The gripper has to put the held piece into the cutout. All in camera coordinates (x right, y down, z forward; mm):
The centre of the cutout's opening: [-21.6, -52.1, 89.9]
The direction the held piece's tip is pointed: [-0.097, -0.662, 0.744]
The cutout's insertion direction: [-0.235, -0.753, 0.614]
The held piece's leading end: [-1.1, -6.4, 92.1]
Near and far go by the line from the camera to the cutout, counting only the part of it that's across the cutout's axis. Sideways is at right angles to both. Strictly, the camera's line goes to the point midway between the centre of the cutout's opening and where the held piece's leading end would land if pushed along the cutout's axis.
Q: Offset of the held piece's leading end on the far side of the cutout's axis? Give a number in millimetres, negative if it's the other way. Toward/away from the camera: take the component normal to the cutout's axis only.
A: 32.0
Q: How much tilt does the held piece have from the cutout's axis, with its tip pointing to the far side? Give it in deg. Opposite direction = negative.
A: 10.2
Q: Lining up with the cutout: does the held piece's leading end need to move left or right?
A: left
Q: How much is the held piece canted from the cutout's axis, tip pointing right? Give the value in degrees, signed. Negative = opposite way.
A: 6.4
